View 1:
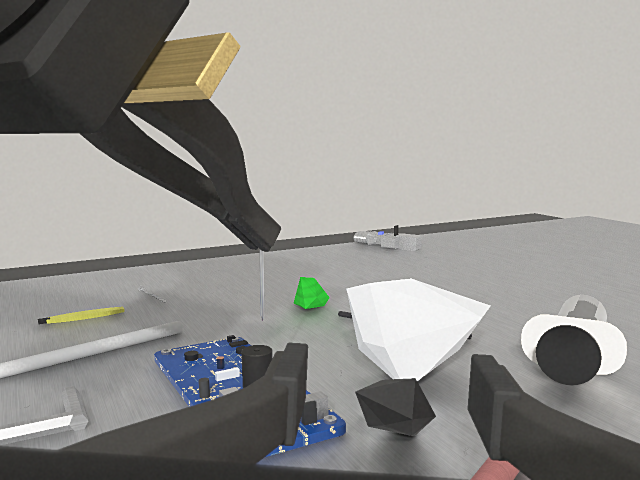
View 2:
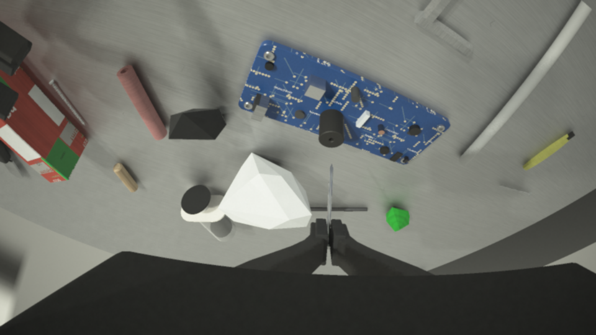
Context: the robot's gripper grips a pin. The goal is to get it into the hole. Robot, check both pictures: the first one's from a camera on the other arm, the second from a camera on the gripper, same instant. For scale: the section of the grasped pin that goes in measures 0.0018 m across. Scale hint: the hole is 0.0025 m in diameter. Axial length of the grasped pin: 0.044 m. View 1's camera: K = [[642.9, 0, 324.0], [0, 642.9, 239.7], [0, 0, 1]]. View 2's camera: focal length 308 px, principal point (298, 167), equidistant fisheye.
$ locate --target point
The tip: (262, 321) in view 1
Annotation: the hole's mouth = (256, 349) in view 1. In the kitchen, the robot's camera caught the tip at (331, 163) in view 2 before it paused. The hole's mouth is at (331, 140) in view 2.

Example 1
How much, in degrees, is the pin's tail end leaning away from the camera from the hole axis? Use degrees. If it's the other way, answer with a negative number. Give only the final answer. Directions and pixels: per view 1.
0
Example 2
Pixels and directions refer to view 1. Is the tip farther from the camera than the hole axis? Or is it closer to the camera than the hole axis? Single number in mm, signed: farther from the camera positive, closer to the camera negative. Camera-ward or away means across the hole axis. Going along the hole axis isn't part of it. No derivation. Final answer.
+3.9
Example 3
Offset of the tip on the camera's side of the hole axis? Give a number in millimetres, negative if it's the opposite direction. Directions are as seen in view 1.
-3.9
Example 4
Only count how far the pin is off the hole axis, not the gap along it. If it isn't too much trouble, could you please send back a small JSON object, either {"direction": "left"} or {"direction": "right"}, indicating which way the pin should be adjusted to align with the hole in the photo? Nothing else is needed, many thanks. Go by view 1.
{"direction": "left"}
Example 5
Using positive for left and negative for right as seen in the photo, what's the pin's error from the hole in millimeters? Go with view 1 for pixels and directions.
-2.9 mm
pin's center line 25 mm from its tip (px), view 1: (261, 264)
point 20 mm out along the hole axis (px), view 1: (255, 304)
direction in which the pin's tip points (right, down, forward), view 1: [-0.01, 0.98, 0.20]
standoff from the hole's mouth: 11.5 mm
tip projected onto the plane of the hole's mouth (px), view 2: (331, 146)
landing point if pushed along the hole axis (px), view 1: (263, 346)
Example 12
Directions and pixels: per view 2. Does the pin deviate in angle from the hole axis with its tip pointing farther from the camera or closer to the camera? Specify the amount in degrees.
0 degrees
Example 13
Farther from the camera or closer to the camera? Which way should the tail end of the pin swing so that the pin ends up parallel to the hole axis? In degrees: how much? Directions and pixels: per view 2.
0 degrees
